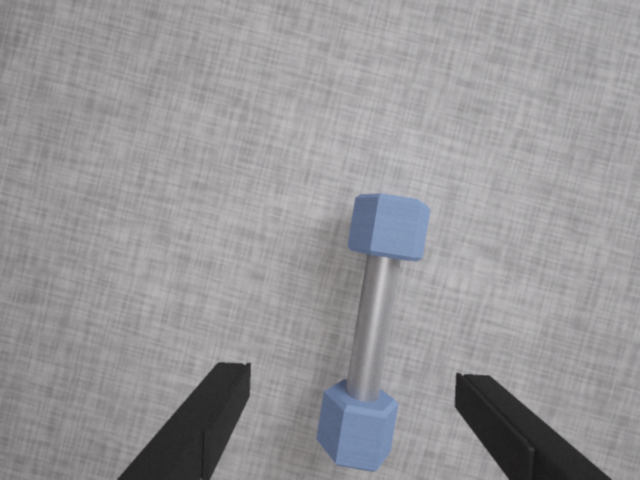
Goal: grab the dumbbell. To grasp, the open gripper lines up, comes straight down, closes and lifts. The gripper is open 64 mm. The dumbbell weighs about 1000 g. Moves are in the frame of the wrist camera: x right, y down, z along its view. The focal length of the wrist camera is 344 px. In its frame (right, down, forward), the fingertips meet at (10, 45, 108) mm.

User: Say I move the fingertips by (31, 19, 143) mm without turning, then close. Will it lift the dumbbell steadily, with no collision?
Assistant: Yes.

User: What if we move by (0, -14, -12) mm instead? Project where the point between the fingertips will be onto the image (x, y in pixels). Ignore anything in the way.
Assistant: (356, 353)

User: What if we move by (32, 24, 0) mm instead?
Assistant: (454, 461)

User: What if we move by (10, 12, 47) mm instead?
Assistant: (364, 366)

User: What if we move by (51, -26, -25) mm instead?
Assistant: (575, 321)

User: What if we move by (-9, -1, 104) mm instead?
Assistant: (322, 312)

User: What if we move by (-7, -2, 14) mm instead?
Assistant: (327, 361)

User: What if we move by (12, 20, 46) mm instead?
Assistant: (369, 385)
